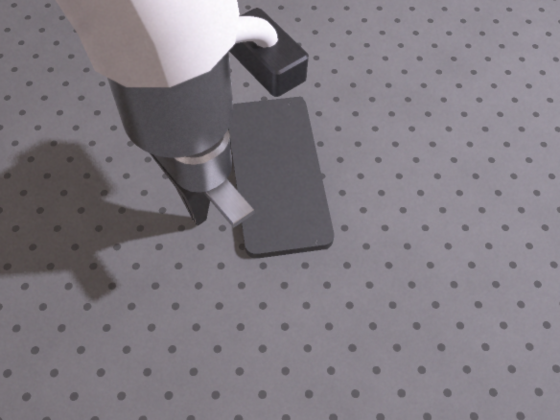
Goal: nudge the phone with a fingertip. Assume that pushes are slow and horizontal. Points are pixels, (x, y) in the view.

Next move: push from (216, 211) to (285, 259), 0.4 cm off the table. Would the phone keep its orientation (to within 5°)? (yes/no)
no

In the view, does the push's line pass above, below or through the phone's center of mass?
Below it

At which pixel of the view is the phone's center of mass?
(277, 172)
